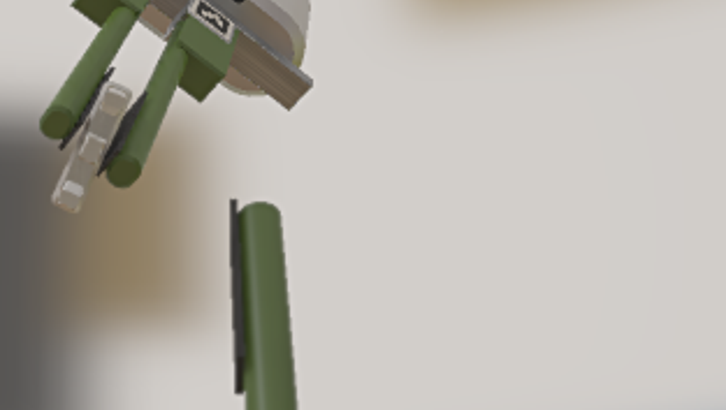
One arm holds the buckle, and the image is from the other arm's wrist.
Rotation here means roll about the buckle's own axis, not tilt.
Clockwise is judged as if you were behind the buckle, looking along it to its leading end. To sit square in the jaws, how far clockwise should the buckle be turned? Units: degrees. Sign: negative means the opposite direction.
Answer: -12
